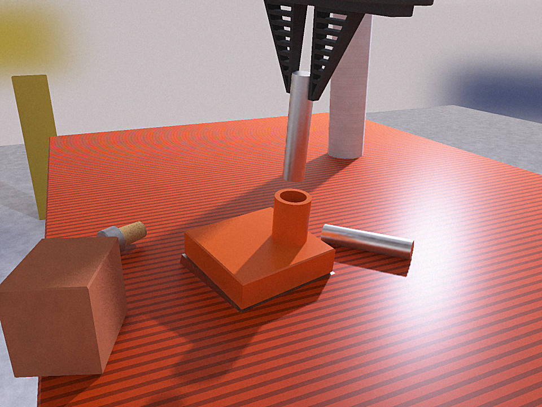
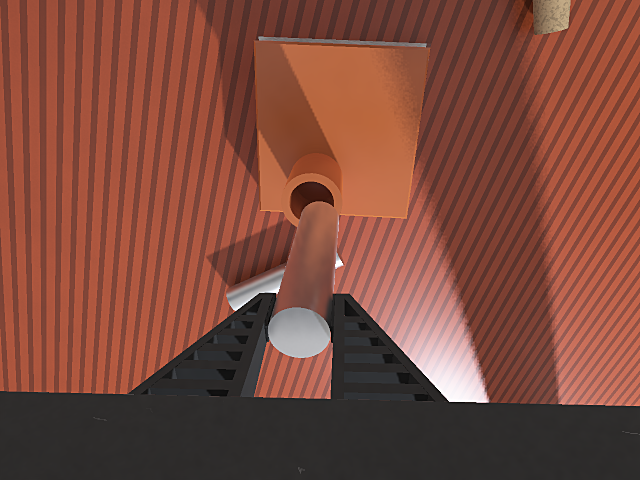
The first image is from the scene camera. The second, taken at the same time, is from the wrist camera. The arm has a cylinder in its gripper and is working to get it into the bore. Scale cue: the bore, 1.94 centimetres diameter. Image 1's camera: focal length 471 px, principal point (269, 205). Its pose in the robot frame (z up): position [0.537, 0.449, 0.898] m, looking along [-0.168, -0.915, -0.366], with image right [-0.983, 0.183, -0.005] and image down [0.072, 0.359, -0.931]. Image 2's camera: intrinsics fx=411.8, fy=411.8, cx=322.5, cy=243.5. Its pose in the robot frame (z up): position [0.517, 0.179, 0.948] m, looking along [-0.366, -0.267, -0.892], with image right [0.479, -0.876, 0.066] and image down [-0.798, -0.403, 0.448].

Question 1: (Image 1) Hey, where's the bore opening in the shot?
(293, 196)

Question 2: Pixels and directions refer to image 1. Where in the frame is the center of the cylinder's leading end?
(293, 177)

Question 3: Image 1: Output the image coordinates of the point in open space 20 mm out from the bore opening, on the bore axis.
(295, 170)

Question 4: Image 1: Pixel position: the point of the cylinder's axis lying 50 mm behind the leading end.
(300, 108)

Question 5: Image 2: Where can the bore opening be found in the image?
(311, 203)

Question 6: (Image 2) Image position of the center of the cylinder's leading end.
(319, 219)

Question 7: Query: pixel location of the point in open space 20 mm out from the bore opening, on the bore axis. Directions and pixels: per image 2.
(307, 221)

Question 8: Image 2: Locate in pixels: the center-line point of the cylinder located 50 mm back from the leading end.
(307, 285)

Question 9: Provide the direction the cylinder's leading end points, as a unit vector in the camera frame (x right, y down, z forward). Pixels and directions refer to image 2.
[0.06, -0.44, 0.89]

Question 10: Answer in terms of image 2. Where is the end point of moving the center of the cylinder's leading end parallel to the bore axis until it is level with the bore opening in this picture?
(321, 208)

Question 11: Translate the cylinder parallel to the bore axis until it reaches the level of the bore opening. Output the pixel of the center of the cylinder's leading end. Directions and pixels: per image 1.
(291, 193)

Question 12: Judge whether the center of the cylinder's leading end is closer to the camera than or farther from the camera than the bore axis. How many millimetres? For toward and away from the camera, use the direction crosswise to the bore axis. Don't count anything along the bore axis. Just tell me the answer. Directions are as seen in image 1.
Farther, 5 mm

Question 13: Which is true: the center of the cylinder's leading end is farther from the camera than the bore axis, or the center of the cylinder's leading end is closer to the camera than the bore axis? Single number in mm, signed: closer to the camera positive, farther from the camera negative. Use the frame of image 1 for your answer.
-5

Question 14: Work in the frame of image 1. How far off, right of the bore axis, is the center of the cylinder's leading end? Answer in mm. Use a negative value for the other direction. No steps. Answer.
-1

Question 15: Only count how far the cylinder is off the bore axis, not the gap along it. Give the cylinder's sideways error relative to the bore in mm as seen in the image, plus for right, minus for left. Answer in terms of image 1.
-1 mm

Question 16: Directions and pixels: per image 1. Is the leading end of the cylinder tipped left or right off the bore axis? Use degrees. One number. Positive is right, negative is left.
-0.5

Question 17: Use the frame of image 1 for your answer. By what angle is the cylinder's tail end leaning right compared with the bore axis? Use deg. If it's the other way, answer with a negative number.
+0.5

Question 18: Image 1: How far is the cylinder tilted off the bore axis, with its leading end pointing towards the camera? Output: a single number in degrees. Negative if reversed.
-0.6

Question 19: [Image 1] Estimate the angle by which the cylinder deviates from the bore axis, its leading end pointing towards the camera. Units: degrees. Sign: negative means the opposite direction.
-0.6
